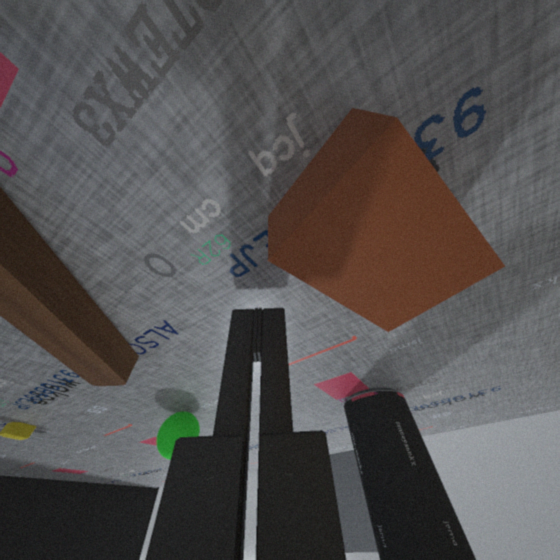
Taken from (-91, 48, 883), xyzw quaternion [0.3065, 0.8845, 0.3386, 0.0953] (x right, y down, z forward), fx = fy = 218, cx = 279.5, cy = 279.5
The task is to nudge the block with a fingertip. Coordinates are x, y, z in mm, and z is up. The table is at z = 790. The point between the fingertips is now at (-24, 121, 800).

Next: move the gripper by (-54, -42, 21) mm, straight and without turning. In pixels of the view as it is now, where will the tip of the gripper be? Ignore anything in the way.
(299, 225)

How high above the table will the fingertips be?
31 mm

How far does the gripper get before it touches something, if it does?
About 40 mm
